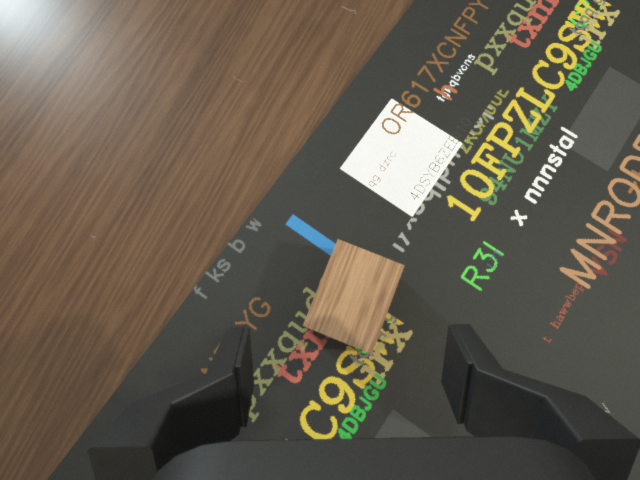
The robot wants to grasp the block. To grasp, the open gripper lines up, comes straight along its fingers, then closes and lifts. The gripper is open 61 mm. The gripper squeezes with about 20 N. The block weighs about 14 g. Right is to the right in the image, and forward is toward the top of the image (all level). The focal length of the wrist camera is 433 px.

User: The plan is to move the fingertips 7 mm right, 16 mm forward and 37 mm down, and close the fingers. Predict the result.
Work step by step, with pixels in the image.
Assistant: Open fingertips: (284, 310) and (433, 308)
Their height above the table: 12 mm
Way in: clear.
The fingers overlap it by 18 mm from their tips.
Width at the pads: 35 mm
Once gripped, the pads press on it head-on.
Weight: about 14 g
Center of mass: (352, 297)
The pads can hold that.
Answer: It's held firmly, and lifts cleanly.

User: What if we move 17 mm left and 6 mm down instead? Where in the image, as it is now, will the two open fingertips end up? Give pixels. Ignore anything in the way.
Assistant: (204, 355) and (389, 352)

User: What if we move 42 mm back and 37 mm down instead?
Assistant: (262, 465) and (422, 463)

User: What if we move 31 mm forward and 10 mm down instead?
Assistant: (259, 264) and (430, 262)

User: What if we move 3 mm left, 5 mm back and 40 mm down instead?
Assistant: (258, 364) and (408, 362)

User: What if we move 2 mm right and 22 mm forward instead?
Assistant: (259, 285) and (445, 283)

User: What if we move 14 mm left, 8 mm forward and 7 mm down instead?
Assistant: (213, 330) and (395, 328)
